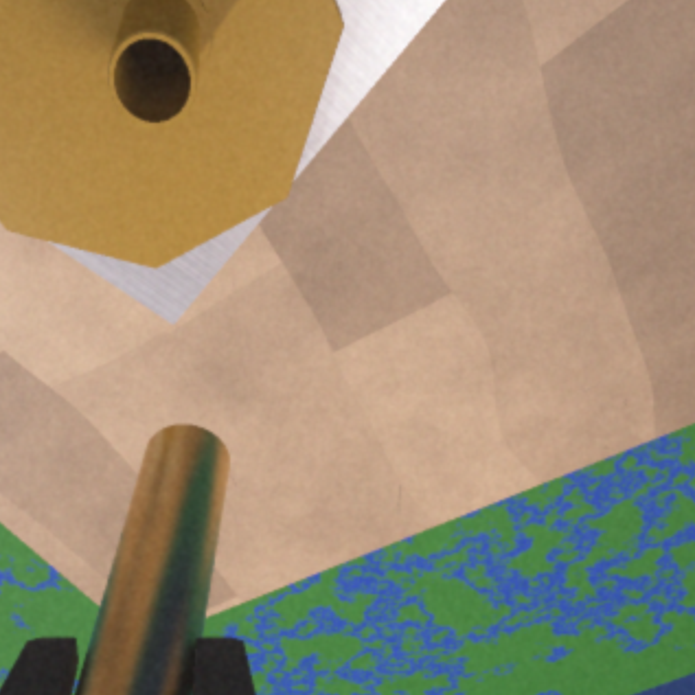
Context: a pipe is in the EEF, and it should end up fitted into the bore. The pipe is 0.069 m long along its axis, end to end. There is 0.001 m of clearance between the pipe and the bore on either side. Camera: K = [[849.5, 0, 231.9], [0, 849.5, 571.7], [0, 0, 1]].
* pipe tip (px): [187, 460]
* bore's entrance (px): [152, 81]
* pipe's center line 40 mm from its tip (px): [139, 673]
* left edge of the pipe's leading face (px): [145, 452]
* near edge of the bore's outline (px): [155, 38]
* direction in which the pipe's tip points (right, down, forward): [0.10, -0.69, 0.72]
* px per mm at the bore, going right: 5.4
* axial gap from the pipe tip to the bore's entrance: 8.12 cm
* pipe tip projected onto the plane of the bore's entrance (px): [201, 202]
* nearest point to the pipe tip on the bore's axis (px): [111, 320]
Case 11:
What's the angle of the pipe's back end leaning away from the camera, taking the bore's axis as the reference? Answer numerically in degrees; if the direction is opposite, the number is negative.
-4
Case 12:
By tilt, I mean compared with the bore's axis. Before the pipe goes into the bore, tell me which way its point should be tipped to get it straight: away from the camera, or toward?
Toward
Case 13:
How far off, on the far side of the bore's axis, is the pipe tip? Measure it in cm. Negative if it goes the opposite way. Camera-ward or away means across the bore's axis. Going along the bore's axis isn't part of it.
2.13
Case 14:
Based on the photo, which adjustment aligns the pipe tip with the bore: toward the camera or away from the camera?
toward
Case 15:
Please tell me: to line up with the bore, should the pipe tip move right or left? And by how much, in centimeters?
left, 1.19 cm
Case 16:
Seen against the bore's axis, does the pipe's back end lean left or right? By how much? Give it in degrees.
left, 6°
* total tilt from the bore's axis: 7°
